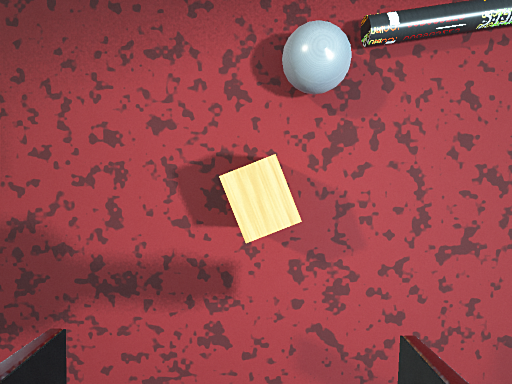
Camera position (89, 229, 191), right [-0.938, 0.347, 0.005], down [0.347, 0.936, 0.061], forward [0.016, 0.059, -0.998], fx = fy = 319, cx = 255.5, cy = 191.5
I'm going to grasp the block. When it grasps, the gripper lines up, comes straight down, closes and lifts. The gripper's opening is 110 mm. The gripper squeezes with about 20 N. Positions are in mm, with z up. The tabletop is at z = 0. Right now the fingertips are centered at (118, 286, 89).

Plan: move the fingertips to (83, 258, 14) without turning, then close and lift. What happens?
It's held firmly, and lifts cleanly.
